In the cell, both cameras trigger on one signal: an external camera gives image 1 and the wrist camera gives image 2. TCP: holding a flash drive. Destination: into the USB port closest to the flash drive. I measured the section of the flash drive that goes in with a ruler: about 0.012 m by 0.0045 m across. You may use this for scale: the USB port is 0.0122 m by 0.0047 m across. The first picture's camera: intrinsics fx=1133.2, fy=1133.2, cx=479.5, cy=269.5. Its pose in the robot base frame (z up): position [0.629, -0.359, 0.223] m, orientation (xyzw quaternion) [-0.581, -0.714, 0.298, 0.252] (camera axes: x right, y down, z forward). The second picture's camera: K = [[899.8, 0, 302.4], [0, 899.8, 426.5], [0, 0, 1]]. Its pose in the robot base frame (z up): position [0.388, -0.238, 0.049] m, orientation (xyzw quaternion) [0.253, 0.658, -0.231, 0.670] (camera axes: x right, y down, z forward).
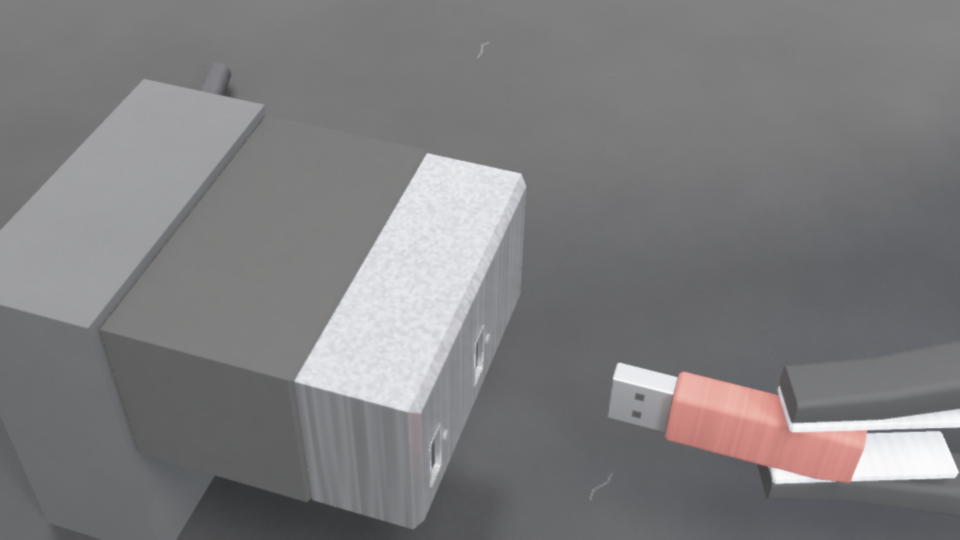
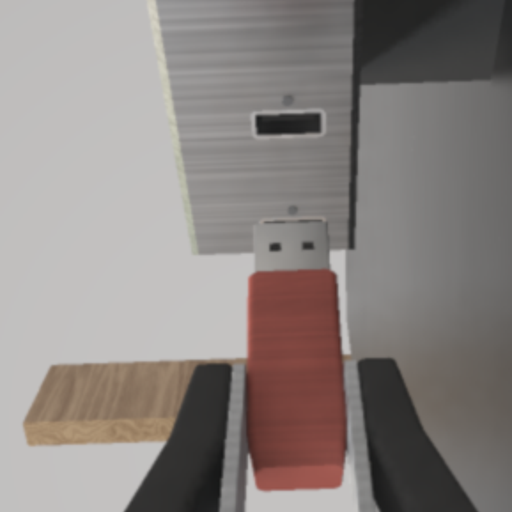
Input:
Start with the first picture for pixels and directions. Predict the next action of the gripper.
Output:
It's lined up and straight, so slide it straight in.
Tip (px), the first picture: (612, 390)
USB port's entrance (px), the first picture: (479, 356)
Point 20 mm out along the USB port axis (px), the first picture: (575, 380)
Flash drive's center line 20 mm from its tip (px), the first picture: (713, 415)
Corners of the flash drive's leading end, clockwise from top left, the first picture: (617, 361), (611, 401), (606, 417), (612, 378)
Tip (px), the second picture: (291, 231)
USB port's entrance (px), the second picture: (288, 124)
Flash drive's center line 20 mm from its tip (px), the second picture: (294, 324)
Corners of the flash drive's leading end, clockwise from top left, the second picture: (254, 222), (327, 220), (327, 239), (256, 242)
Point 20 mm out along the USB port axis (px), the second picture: (290, 199)
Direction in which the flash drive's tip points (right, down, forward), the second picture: [-0.03, -0.83, 0.55]
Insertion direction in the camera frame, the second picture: [-0.03, -0.83, 0.55]
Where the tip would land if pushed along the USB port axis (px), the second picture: (288, 124)
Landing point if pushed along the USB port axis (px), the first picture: (479, 356)
